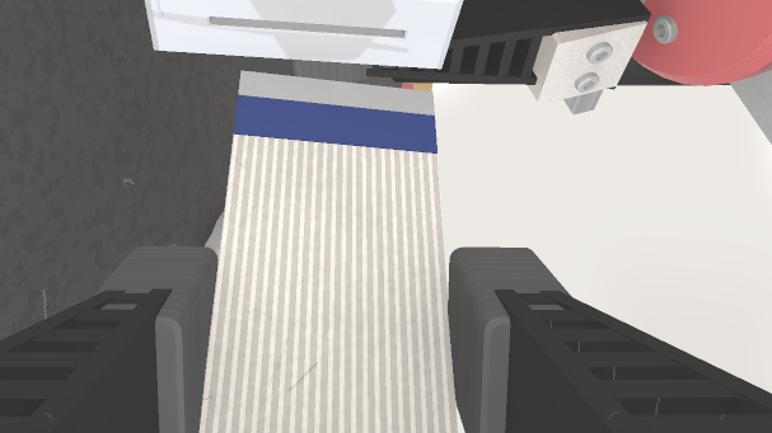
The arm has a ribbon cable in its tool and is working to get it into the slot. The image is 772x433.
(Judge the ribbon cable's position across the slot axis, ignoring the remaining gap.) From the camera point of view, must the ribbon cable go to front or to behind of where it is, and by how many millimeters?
To front, 3.6 mm

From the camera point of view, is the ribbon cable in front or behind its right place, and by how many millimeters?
Behind, 3.6 mm

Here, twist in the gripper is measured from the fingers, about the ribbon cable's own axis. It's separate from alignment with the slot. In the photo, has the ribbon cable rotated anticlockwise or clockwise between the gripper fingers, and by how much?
It has rotated 9° clockwise between the fingers.

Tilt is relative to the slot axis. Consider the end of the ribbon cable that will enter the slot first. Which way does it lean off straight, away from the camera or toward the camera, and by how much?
Toward the camera, 8°

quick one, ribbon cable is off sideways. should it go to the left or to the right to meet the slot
to the left

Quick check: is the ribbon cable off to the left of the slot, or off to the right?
It's off to the right.

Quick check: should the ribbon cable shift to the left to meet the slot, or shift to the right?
It should shift to the left.

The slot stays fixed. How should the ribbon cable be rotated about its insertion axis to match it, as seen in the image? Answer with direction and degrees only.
counterclockwise 5 degrees
